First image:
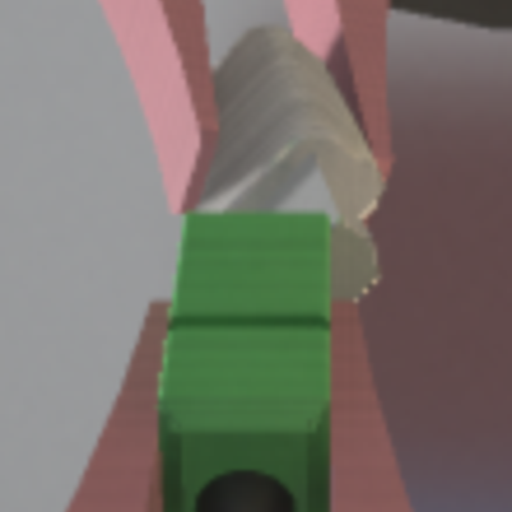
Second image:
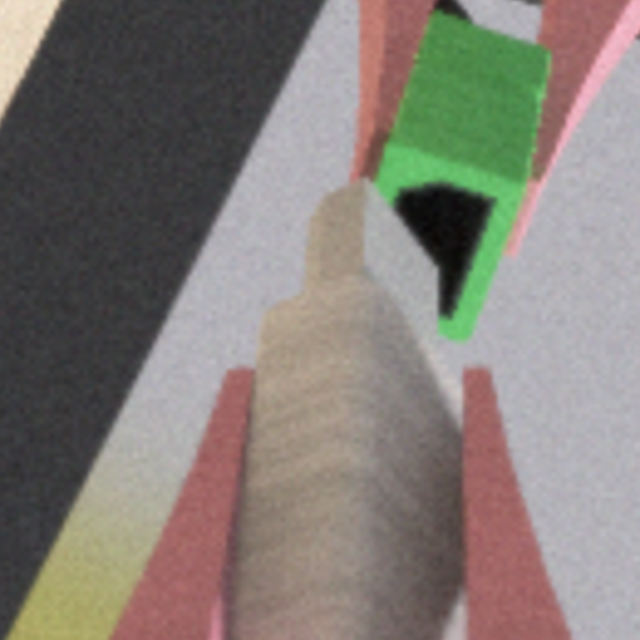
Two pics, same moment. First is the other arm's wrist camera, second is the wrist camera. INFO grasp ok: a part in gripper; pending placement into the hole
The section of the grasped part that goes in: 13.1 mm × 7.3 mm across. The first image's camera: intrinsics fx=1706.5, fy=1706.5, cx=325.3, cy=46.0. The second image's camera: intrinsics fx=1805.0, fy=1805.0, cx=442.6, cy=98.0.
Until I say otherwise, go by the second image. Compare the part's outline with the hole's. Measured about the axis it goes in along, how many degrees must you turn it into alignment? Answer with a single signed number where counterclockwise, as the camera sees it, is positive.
-45 degrees
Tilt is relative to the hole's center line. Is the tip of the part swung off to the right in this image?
No.
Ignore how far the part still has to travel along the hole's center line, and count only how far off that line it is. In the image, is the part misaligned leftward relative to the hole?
Yes
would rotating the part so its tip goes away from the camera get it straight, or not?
yes
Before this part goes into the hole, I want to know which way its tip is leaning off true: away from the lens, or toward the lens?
Toward the lens
